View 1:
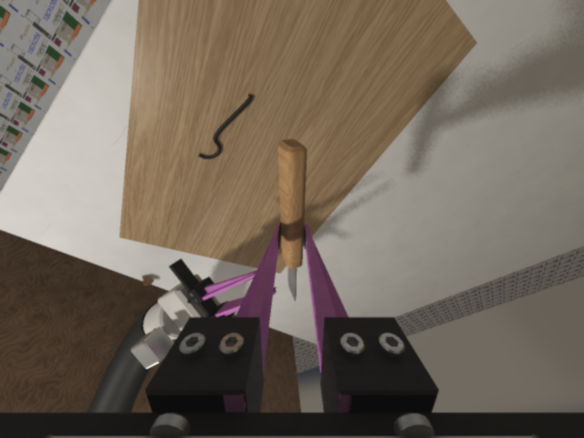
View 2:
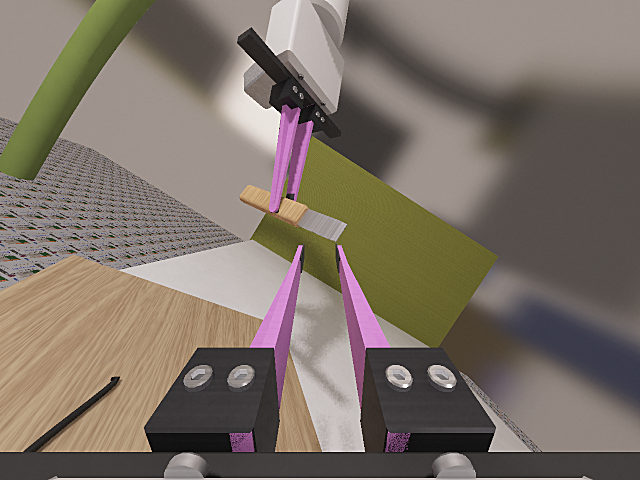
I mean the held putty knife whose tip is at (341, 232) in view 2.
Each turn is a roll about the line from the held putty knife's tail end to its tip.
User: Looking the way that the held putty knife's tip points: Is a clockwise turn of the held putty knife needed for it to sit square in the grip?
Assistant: yes
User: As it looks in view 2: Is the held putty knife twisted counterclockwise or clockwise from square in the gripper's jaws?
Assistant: clockwise
